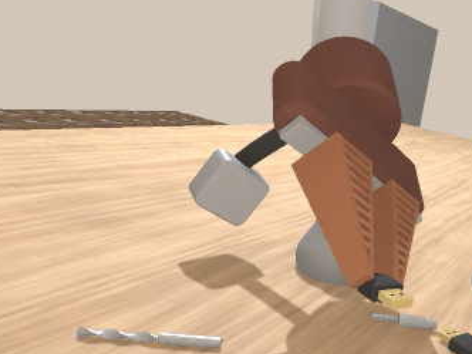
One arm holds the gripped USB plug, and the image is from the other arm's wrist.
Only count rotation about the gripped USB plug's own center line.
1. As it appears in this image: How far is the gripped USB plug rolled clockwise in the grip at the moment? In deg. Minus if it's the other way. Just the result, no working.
-28
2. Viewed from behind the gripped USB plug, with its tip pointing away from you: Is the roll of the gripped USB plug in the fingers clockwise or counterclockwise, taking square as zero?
clockwise
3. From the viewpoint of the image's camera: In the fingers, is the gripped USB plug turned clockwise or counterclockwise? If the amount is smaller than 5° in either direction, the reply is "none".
counterclockwise
